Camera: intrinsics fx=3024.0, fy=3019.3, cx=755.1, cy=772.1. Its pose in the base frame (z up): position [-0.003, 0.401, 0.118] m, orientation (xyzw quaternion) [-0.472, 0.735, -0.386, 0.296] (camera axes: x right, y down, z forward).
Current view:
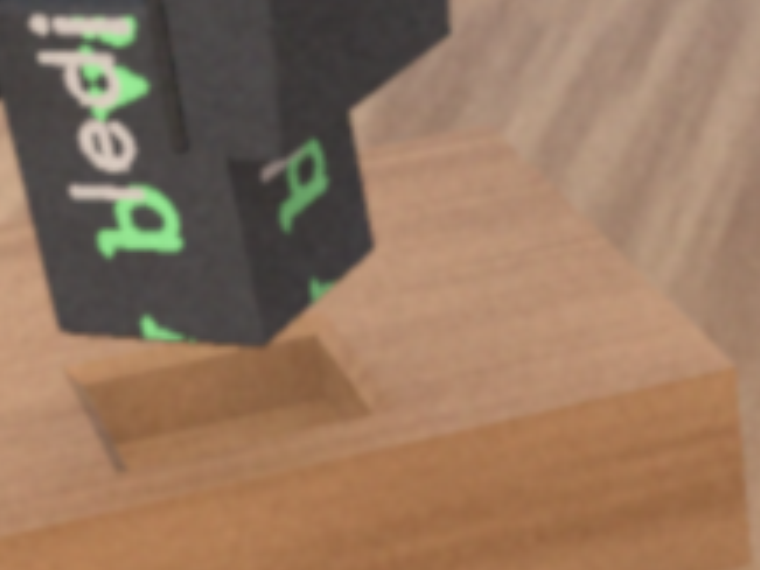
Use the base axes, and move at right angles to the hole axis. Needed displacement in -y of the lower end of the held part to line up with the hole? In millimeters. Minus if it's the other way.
-1
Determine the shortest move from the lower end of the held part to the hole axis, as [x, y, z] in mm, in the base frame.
[0.0, 0.8, 0.0]
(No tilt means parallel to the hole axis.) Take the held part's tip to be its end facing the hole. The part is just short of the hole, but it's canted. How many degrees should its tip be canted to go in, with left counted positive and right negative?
+2°
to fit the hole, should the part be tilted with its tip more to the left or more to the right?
left
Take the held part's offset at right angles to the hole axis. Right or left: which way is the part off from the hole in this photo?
It's off to the right.
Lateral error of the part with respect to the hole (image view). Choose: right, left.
Right
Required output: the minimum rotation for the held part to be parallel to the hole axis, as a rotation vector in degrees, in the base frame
[2, 0, 0]
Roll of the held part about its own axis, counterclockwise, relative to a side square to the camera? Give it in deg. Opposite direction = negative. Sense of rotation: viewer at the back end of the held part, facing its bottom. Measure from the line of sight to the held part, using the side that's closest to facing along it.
-34
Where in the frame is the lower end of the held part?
[221, 296]
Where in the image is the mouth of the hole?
[225, 388]
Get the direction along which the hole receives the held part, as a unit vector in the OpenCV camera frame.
[0.07, 0.85, 0.53]
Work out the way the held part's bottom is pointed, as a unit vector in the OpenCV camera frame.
[0.10, 0.84, 0.53]
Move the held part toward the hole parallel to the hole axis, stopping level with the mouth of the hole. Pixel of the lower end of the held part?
[236, 385]
